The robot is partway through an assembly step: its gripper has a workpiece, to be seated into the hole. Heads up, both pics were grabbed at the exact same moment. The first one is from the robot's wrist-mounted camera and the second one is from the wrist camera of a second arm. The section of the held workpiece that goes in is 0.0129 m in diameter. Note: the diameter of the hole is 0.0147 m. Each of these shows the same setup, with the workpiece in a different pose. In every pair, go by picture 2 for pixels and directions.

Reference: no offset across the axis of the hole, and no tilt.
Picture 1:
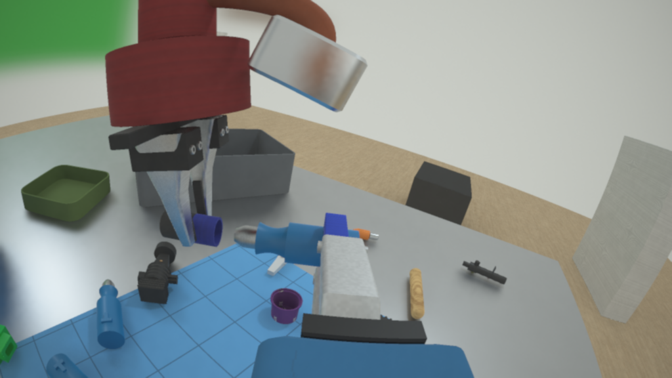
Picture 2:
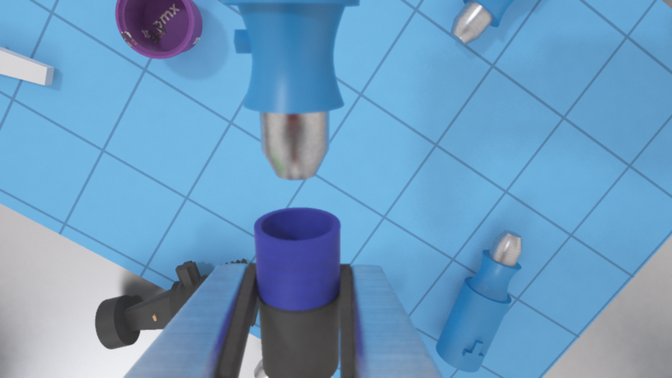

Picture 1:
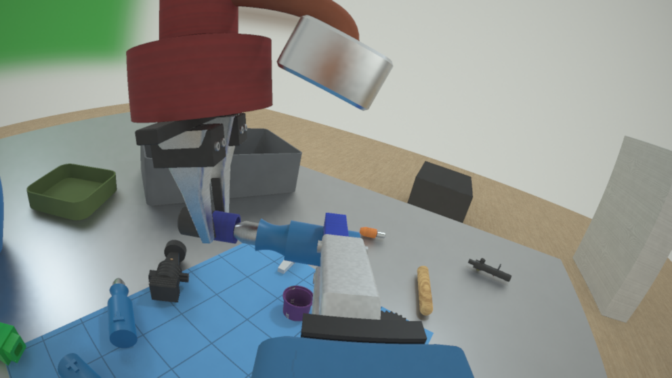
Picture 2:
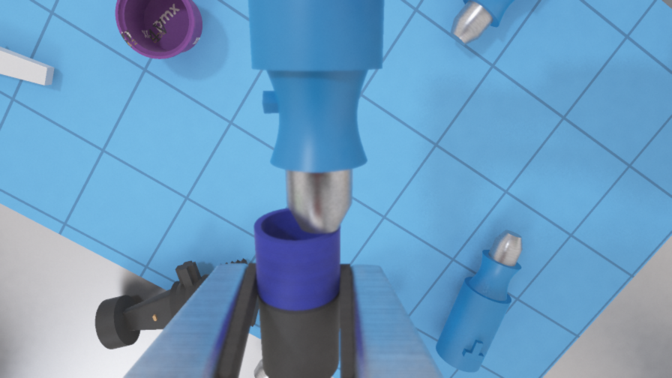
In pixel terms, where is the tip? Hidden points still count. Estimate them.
[319, 226]

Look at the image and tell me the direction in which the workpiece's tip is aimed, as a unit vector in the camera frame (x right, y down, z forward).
[0.00, 0.96, 0.29]

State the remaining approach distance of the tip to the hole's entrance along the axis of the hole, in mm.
0.4 mm

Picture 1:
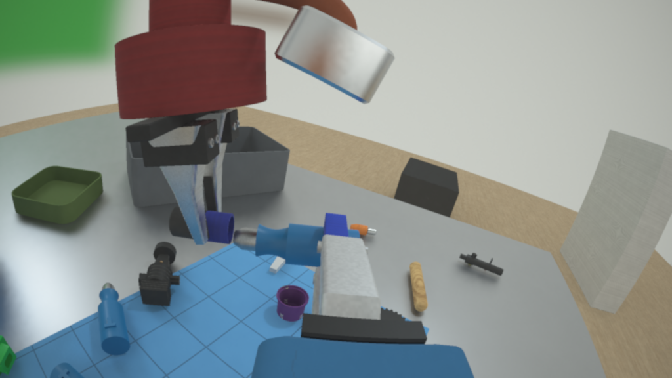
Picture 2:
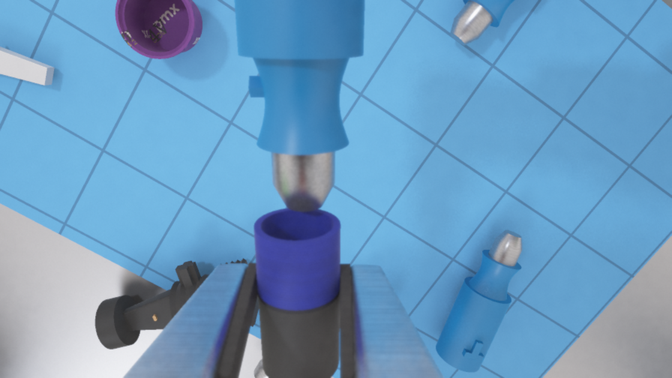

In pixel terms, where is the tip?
[304, 204]

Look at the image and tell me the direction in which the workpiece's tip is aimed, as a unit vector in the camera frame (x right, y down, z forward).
[-0.01, 0.94, 0.35]

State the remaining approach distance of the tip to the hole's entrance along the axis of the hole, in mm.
2.4 mm

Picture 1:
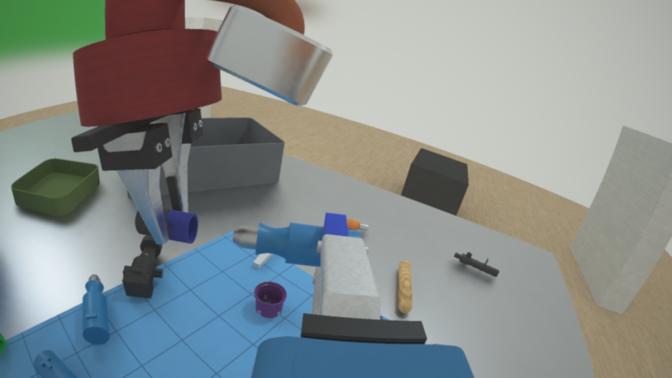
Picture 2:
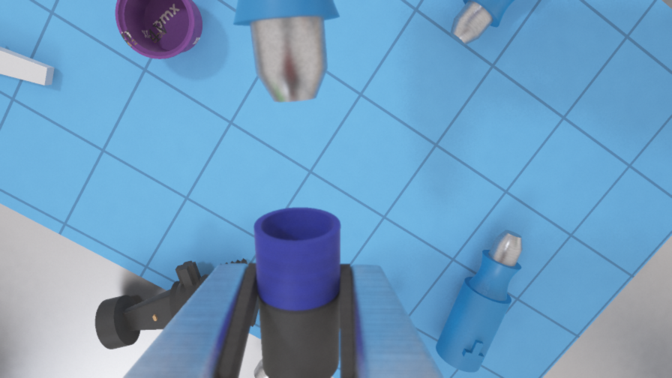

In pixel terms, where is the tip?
[295, 99]

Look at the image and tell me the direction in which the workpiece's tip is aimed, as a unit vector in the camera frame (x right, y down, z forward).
[0.07, 0.95, 0.29]

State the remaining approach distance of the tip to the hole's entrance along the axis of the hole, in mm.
25.1 mm

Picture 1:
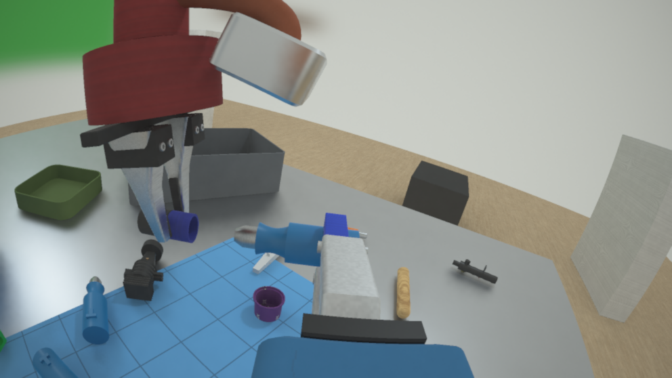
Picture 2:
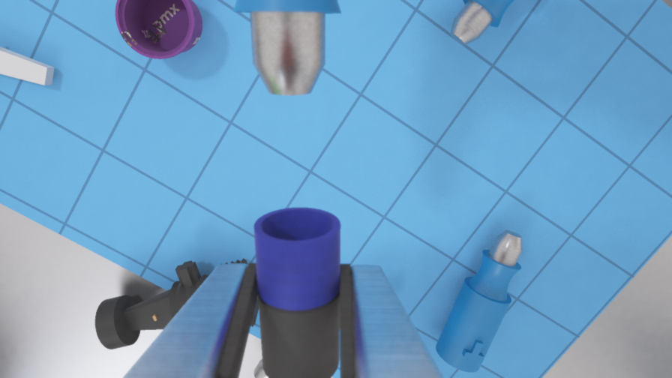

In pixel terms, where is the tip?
[290, 92]

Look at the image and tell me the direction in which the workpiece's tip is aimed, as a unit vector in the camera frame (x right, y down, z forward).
[-0.01, 0.94, 0.35]

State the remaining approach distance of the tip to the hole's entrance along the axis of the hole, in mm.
26.4 mm

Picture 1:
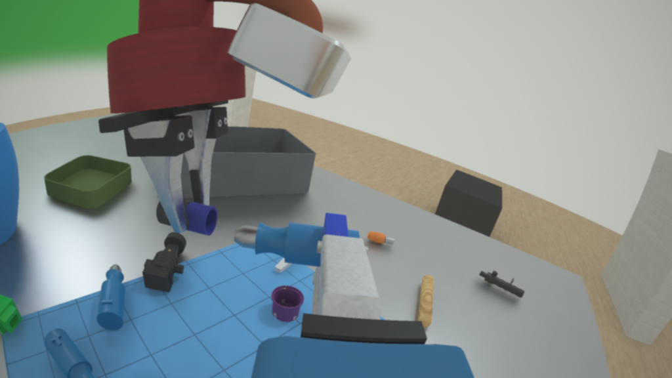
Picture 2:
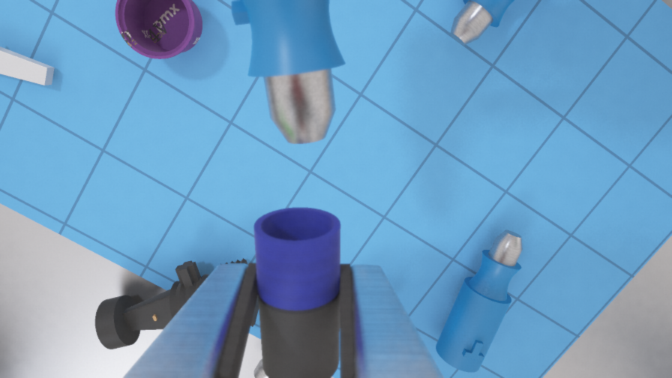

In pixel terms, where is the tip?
[306, 138]

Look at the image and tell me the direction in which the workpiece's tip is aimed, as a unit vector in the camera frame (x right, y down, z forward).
[0.11, 0.93, 0.35]

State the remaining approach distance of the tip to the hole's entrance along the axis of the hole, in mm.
16.7 mm
